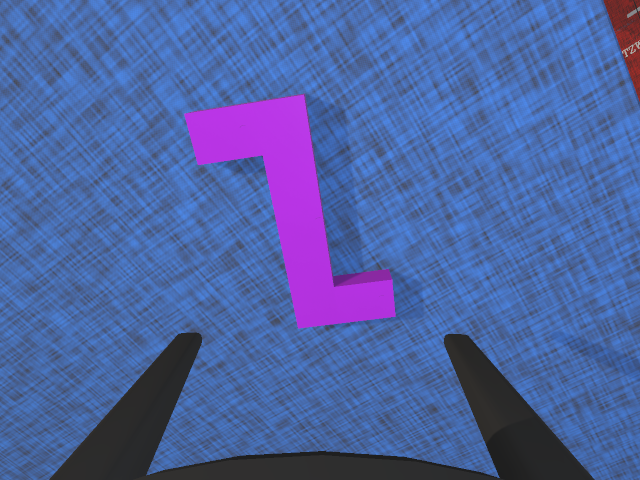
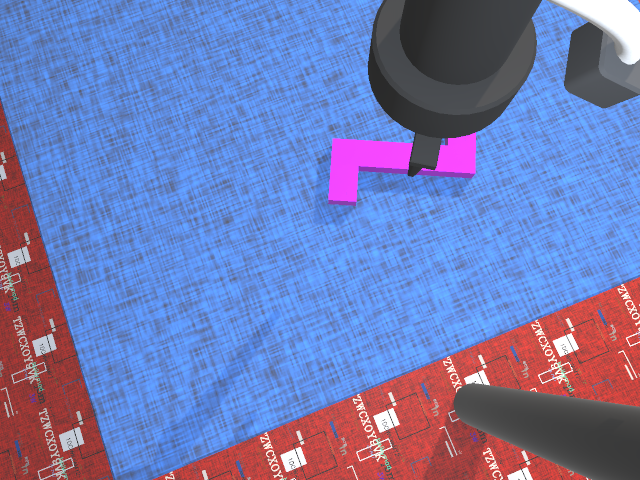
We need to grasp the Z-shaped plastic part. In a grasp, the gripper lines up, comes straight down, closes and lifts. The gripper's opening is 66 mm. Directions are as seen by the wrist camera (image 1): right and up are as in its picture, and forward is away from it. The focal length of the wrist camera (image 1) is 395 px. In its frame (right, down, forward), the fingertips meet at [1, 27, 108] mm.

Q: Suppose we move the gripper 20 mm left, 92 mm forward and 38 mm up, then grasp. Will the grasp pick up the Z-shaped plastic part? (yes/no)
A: yes

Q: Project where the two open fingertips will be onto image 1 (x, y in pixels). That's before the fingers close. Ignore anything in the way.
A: [217, 217] and [347, 217]

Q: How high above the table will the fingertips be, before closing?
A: 5 mm

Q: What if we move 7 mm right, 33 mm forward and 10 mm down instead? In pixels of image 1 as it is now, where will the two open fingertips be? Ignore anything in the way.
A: [248, 344] and [433, 345]

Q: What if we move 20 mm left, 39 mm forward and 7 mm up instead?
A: [180, 293] and [357, 294]

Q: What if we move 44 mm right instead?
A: [361, 338] and [604, 339]

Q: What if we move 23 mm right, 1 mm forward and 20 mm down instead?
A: [285, 410] and [525, 411]

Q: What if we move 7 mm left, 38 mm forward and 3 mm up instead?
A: [214, 304] and [393, 305]

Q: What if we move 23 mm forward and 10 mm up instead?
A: [222, 290] and [421, 290]

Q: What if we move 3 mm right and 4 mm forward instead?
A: [216, 335] and [450, 336]

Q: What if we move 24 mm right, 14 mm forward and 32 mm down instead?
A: [293, 429] and [508, 430]
